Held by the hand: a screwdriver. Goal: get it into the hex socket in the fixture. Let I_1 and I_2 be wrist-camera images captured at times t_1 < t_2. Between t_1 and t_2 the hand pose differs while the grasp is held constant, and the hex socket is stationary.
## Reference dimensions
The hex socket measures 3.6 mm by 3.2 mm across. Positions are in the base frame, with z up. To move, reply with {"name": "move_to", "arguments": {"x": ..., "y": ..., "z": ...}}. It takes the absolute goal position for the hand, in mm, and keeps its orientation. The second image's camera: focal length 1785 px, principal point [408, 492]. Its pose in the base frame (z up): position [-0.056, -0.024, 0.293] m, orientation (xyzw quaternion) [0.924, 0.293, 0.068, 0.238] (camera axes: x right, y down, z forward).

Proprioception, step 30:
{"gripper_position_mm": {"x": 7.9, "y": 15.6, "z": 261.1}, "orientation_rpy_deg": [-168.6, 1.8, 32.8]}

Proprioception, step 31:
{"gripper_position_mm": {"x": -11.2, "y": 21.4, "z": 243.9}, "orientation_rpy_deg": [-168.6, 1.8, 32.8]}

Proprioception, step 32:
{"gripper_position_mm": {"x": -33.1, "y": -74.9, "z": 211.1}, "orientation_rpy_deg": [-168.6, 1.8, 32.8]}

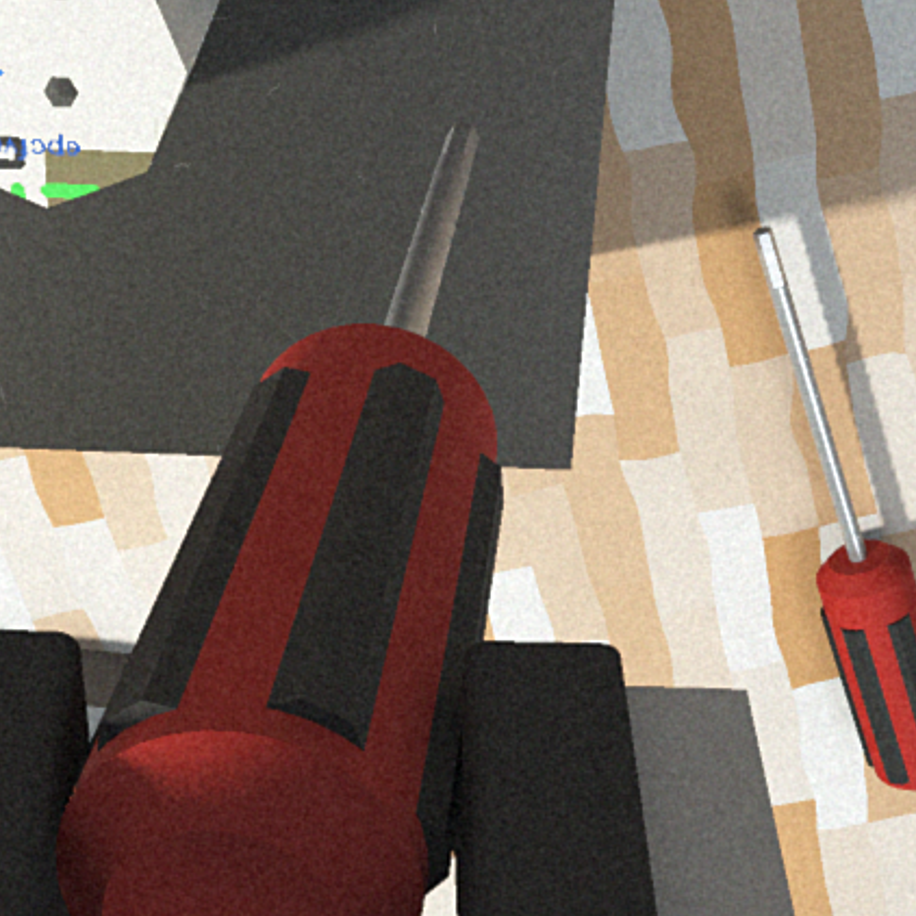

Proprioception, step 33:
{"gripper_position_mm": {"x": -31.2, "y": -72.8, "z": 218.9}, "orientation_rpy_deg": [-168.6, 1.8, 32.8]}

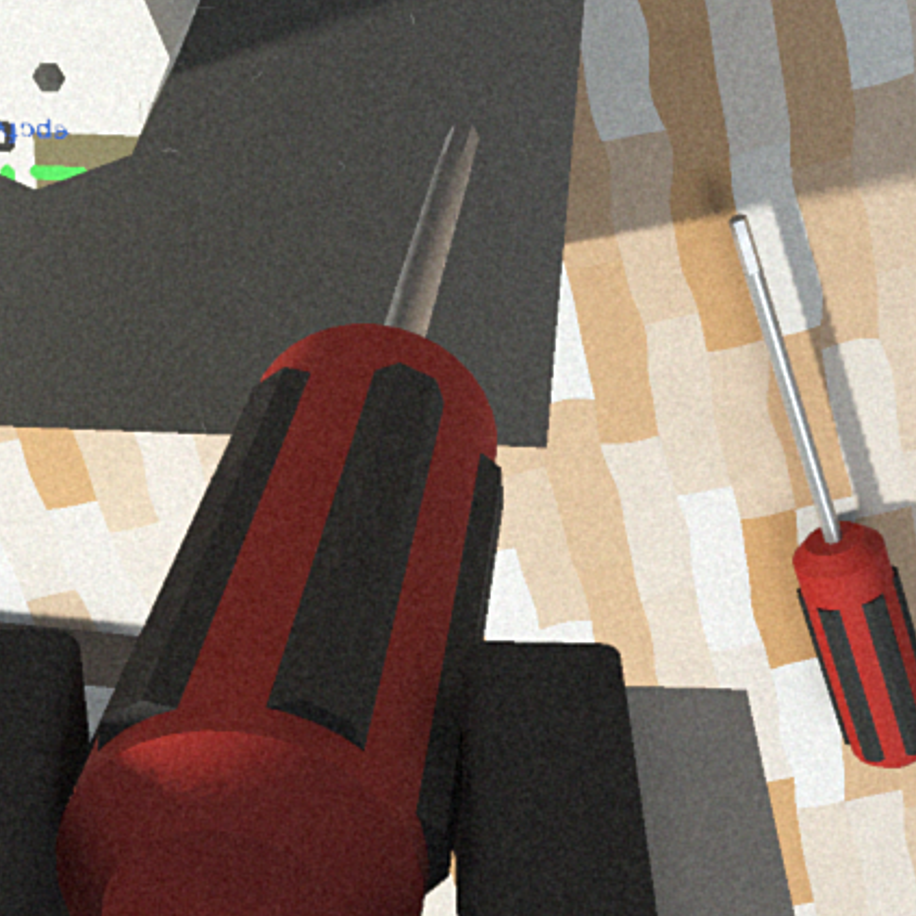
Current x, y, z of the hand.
{"x": -31.2, "y": -72.8, "z": 218.9}
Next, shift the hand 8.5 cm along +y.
{"name": "move_to", "arguments": {"x": -31.2, "y": 12.2, "z": 218.9}}
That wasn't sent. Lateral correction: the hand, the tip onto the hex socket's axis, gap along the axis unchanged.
{"name": "move_to", "arguments": {"x": -68.7, "y": -95.3, "z": 218.9}}
